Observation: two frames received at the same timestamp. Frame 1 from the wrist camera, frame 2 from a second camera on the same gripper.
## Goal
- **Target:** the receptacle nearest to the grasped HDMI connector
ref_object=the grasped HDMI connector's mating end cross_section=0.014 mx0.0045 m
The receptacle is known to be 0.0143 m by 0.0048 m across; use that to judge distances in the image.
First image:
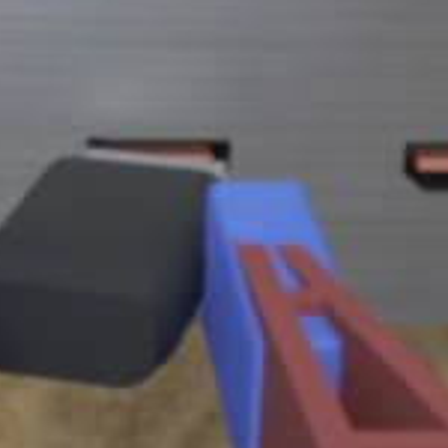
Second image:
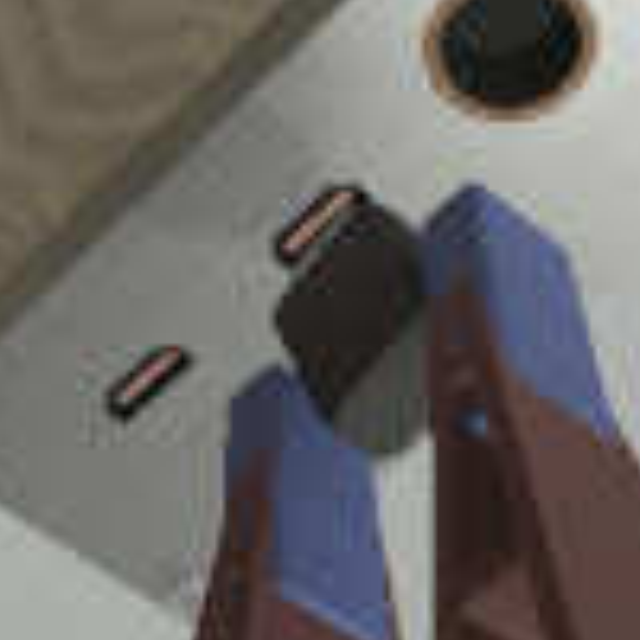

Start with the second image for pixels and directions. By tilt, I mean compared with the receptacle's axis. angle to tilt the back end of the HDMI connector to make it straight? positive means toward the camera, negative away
-14°

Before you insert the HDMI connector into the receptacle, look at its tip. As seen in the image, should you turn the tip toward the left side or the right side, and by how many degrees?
The right side, 11 degrees

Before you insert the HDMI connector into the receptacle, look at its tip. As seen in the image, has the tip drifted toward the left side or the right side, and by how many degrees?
The left side, 11 degrees

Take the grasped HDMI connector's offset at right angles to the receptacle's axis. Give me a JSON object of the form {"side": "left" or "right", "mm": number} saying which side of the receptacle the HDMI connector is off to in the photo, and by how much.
{"side": "right", "mm": 1.0}

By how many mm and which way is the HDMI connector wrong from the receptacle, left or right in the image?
1.0 mm right

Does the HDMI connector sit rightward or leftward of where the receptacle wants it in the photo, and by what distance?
Rightward, 1.0 mm
